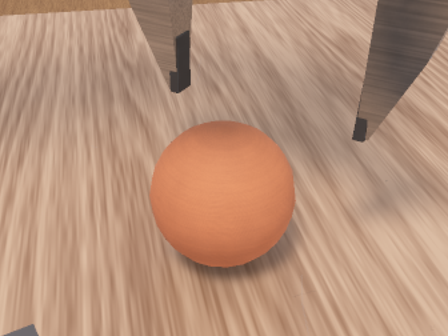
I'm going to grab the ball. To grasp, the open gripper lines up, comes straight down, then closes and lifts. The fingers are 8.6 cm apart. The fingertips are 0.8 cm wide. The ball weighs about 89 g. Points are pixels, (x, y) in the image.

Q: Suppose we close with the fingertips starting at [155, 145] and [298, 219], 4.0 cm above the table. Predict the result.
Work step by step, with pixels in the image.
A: Way in: clear.
The fingers overlap it by 2.5 cm from their tips.
Width at the pads: 6.2 cm
Once gripped, the pads press on it about 10° from head-on.
Weight: about 89 g
Center of mass: [222, 194], 0.0 cm horizontally from the middle of where it's gripped
The pads can hold that.
Answer: It's held firmly, and lifts cleanly.
